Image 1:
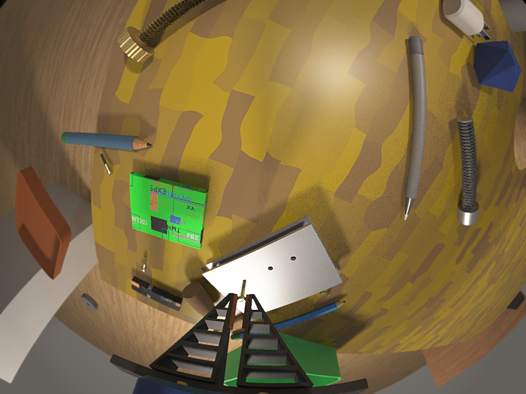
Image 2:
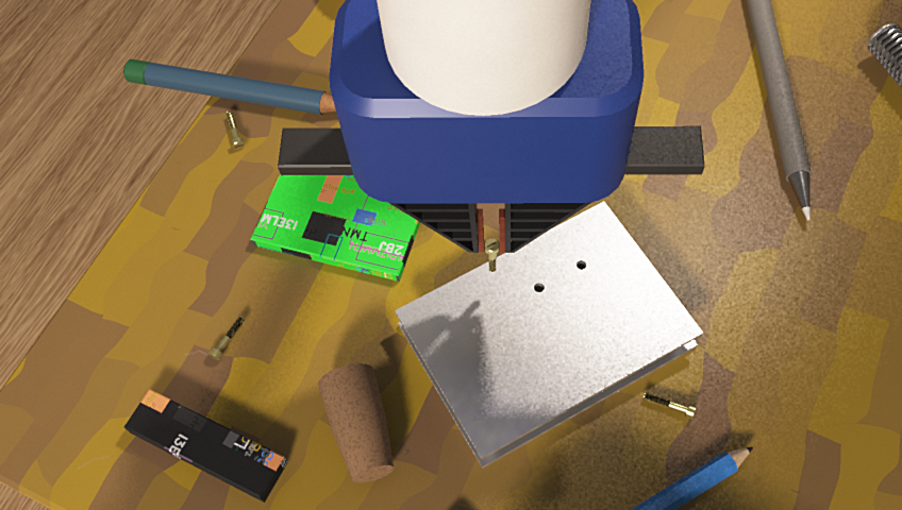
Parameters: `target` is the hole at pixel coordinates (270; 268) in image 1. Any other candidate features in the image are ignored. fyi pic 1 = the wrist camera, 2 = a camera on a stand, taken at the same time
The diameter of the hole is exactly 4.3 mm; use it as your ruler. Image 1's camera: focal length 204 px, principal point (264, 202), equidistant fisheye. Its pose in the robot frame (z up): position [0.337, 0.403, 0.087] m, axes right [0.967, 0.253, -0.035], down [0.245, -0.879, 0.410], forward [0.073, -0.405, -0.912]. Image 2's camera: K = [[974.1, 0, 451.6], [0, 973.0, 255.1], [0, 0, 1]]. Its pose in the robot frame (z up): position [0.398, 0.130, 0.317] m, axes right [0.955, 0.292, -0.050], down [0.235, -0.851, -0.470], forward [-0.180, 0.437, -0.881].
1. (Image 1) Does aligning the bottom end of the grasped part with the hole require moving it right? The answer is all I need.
yes

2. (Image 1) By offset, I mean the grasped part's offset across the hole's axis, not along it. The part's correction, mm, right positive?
18.3 mm
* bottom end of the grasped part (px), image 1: (244, 280)
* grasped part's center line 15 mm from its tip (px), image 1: (242, 296)
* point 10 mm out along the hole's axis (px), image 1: (270, 277)
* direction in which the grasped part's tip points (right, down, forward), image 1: [0.03, -0.41, 0.91]
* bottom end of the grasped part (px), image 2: (492, 268)
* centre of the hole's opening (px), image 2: (539, 287)
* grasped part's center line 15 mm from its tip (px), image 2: (491, 250)
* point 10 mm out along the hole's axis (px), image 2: (539, 276)
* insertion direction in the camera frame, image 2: [0.05, 0.47, 0.88]
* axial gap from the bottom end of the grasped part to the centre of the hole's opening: 14.7 mm
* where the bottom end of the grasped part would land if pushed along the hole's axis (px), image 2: (493, 285)
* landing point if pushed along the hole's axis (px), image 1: (246, 267)
